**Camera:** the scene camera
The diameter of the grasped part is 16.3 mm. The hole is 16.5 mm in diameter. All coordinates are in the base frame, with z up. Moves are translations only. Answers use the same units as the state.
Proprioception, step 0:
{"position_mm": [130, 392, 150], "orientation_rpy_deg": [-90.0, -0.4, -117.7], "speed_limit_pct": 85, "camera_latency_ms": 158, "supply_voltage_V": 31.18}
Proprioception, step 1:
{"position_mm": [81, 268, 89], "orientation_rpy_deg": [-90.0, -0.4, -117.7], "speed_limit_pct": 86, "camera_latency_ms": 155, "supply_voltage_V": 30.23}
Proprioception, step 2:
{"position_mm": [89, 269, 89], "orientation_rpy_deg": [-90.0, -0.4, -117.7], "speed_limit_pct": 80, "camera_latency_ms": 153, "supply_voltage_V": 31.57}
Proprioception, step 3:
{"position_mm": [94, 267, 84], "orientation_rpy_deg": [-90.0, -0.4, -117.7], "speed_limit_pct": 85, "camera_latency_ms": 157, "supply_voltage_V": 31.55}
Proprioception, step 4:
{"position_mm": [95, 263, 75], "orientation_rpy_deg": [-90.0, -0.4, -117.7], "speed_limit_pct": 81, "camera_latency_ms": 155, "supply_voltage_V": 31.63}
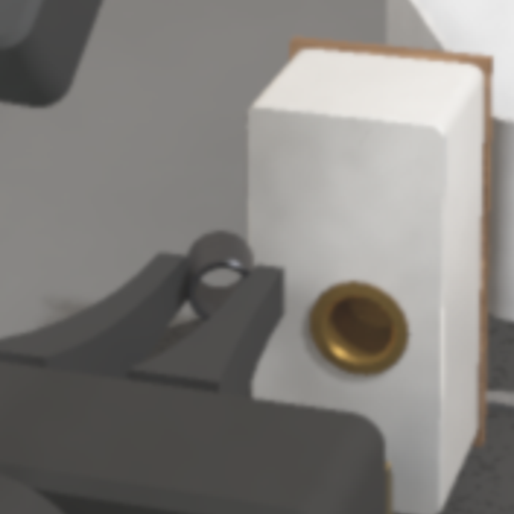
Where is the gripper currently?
[95, 263, 75]
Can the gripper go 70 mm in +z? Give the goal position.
[95, 263, 145]
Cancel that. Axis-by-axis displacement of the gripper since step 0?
[-35, -129, -75]
